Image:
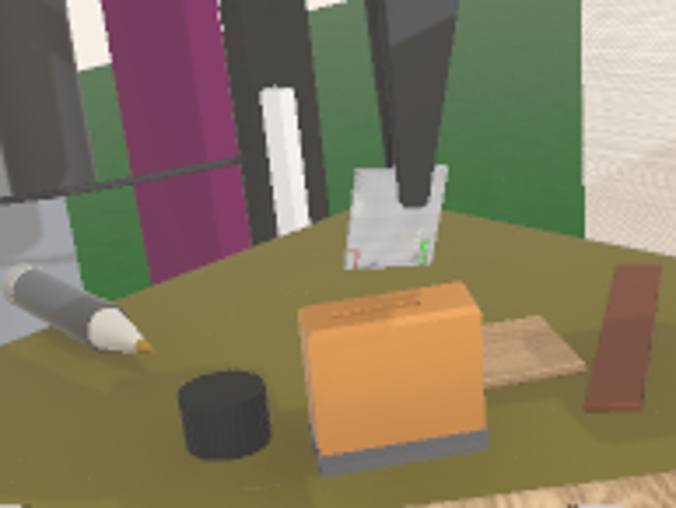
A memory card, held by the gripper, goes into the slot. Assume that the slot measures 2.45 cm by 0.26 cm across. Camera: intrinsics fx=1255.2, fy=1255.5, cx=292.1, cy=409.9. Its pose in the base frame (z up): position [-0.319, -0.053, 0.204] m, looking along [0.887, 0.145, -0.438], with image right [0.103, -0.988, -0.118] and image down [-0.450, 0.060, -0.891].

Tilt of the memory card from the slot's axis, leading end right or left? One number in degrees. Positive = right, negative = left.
-10
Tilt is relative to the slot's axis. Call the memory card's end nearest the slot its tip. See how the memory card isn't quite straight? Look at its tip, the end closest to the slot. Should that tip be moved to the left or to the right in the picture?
Right
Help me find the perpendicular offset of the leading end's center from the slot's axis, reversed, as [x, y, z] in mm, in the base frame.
[-6.5, 3.7, -0.5]
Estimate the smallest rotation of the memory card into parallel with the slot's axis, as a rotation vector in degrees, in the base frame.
[-11, 14, -1]
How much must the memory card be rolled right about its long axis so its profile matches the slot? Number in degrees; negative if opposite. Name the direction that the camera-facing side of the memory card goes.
0
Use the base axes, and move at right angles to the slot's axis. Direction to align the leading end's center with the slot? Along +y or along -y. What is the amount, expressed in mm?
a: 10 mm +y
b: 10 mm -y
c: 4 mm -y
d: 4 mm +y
d
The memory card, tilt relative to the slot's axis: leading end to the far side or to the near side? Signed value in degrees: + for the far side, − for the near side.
+15
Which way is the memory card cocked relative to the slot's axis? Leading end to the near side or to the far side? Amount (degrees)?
15° to the far side
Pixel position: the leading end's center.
(387, 265)
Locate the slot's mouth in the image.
(375, 309)
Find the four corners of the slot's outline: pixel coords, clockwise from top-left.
(331, 314), (418, 300), (420, 304), (333, 319)
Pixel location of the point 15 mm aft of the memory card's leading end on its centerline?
(394, 221)
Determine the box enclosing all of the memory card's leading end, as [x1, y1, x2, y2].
[344, 260, 430, 269]
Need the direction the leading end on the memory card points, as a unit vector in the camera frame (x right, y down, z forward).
[-0.06, 0.69, 0.72]
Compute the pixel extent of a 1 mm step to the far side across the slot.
1.7
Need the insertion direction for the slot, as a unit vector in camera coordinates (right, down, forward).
[0.11, 0.85, 0.52]
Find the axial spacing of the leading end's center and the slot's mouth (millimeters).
10
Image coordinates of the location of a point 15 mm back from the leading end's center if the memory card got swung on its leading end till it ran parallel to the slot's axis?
(383, 214)
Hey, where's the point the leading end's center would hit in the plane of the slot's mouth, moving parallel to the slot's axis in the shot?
(390, 298)
